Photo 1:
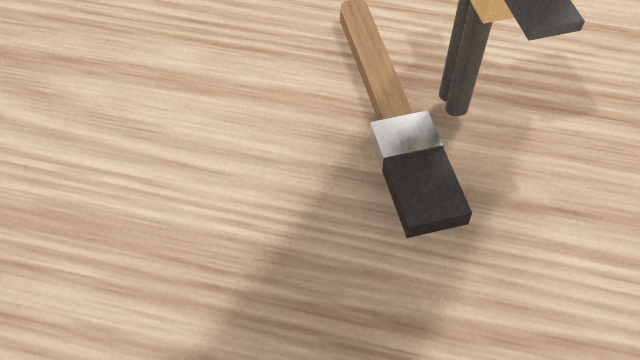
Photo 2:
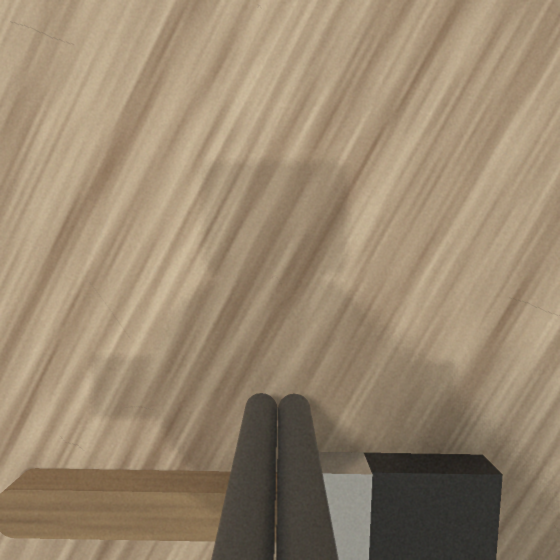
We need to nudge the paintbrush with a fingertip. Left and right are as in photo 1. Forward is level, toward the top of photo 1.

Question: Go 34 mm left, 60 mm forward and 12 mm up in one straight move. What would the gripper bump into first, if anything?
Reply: Nothing
